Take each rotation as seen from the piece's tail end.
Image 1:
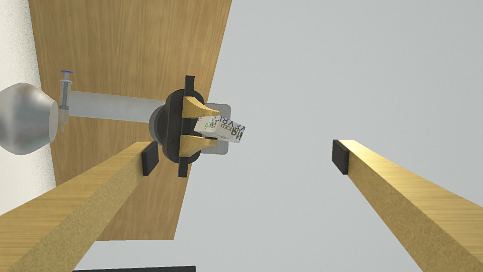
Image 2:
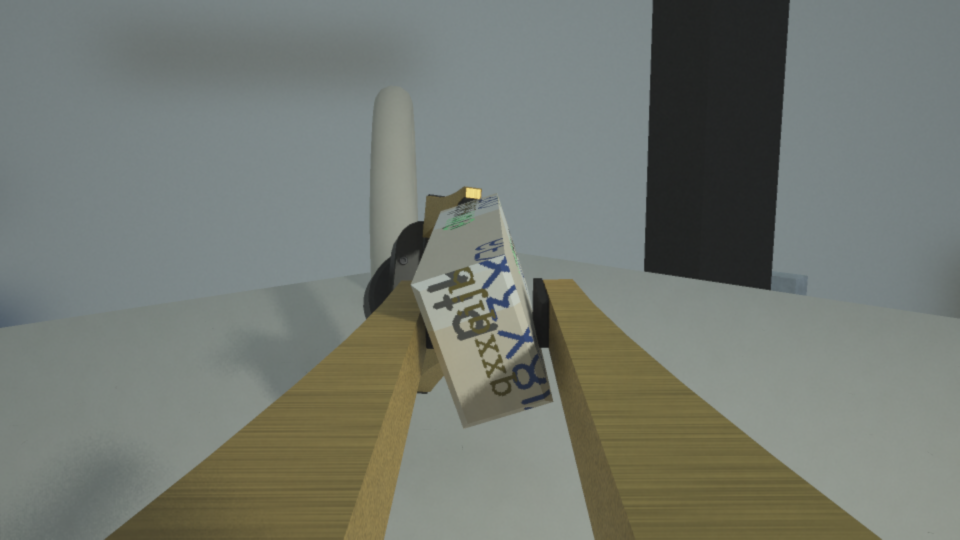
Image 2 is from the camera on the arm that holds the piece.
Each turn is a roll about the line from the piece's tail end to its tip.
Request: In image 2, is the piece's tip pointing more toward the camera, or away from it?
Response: away

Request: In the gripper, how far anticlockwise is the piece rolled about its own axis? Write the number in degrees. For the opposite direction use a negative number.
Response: 18
